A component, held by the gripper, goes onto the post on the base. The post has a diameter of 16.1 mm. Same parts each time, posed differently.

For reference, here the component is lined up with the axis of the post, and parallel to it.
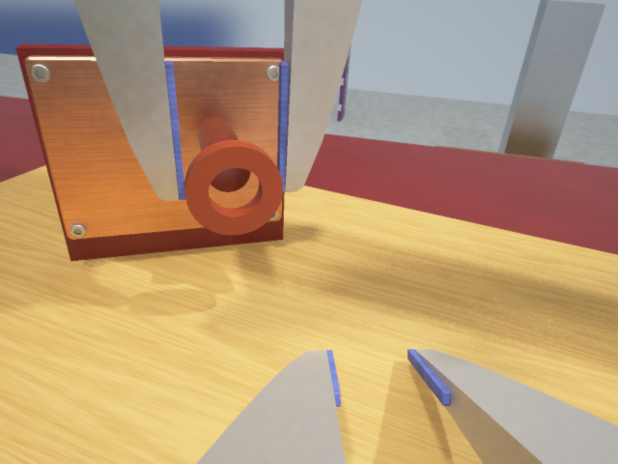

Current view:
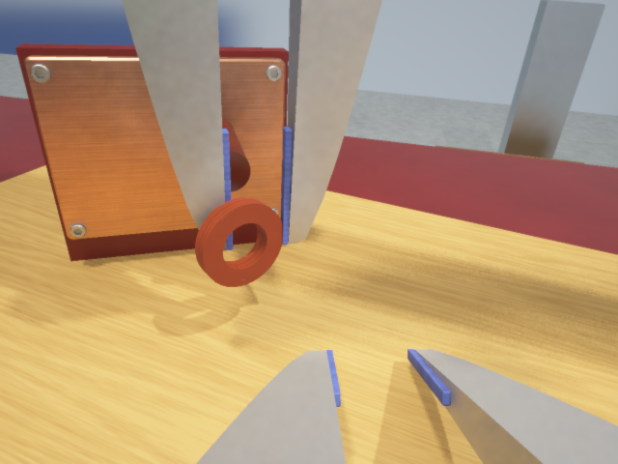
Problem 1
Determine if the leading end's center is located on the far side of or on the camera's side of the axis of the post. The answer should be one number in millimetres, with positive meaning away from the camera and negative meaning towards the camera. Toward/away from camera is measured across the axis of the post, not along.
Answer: 19.2

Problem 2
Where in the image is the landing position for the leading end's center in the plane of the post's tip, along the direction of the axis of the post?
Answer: [231, 219]
